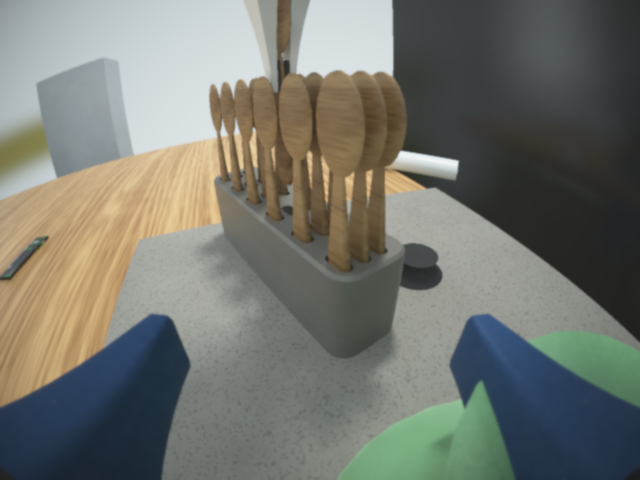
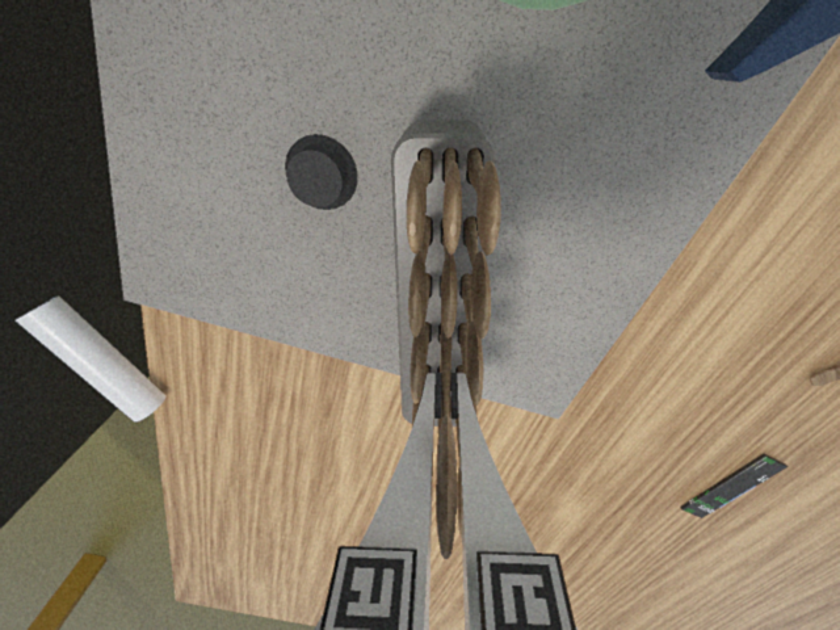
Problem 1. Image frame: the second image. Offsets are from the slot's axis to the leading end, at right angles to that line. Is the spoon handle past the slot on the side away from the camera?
Yes
